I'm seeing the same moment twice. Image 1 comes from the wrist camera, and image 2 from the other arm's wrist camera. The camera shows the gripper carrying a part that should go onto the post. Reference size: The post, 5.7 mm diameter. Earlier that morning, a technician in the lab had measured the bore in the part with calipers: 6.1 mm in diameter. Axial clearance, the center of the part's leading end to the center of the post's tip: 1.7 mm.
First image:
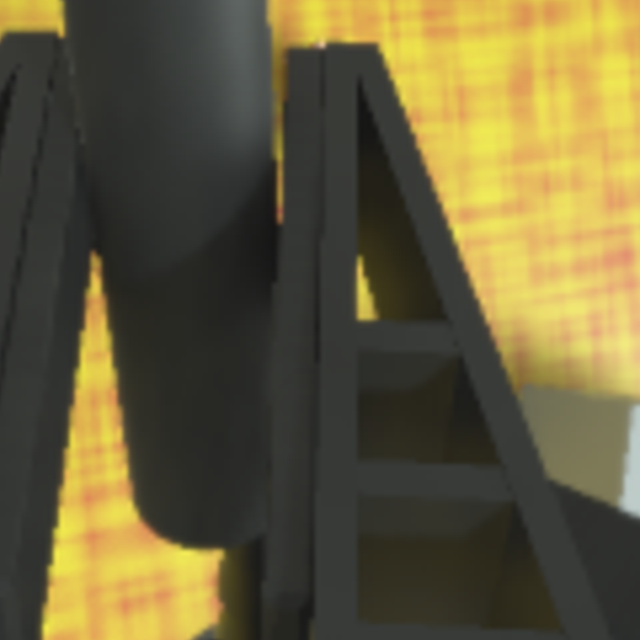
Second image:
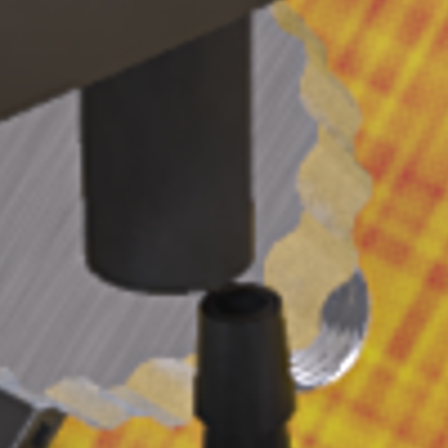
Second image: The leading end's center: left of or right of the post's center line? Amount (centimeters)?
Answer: 0.4 cm left

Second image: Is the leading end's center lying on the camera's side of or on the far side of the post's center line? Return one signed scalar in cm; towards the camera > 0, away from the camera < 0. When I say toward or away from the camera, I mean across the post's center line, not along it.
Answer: -0.2

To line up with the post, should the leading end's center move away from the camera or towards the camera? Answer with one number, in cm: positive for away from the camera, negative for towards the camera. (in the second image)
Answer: -0.2

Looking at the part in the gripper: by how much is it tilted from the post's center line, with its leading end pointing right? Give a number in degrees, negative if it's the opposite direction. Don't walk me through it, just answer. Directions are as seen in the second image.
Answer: -2

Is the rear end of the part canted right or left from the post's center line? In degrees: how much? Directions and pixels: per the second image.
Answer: 2° right
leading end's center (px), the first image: [210, 489]
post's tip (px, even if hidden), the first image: [264, 472]
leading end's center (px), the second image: [169, 263]
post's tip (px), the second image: [240, 302]
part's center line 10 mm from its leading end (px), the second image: [165, 77]
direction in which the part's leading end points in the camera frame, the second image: [0.00, 0.84, 0.55]
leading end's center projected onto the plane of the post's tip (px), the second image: [171, 292]
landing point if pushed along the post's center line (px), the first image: [210, 505]
